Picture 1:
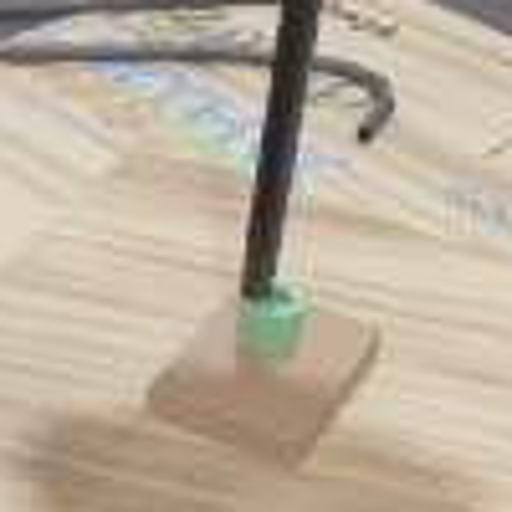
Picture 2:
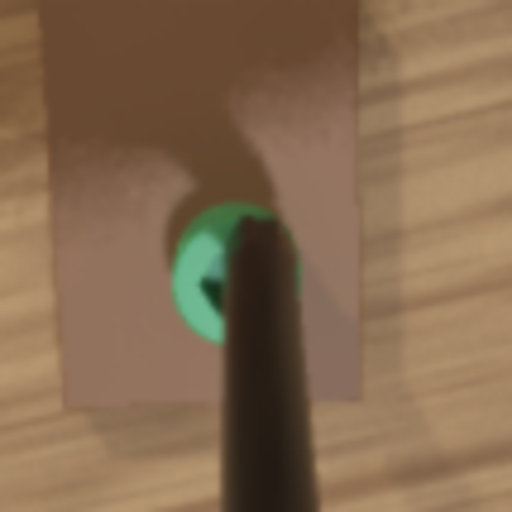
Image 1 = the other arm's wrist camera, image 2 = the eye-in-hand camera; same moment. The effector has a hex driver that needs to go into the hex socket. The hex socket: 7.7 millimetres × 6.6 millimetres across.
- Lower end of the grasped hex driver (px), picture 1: (254, 294)
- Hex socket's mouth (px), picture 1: (273, 295)
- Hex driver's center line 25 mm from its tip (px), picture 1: (274, 174)
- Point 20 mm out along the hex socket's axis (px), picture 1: (286, 207)
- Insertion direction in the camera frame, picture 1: [-0.06, 0.70, 0.71]
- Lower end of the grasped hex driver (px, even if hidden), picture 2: (258, 245)
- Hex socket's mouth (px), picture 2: (236, 285)
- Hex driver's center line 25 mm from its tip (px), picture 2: (262, 333)
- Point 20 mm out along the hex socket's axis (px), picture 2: (233, 334)
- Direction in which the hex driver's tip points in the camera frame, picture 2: [-0.08, -0.42, 0.90]
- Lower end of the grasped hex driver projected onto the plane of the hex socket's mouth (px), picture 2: (258, 240)
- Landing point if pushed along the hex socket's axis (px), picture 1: (253, 303)
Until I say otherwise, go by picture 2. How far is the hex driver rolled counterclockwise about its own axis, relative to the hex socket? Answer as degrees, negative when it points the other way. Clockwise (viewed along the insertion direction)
-2
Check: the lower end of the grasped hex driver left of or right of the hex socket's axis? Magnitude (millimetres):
2 mm right
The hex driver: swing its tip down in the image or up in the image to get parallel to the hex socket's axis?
Down
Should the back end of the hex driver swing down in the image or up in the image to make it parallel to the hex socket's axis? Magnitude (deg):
6 degrees up
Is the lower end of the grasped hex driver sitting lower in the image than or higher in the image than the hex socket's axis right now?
Higher
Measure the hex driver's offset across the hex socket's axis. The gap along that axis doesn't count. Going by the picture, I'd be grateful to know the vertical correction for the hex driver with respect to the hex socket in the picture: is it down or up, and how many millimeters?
Down, 4 mm
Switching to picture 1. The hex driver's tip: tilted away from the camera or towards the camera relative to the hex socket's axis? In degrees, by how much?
6 degrees towards
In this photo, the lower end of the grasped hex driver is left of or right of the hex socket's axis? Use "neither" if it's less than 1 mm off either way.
Left
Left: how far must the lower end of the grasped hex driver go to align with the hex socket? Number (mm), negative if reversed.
-4
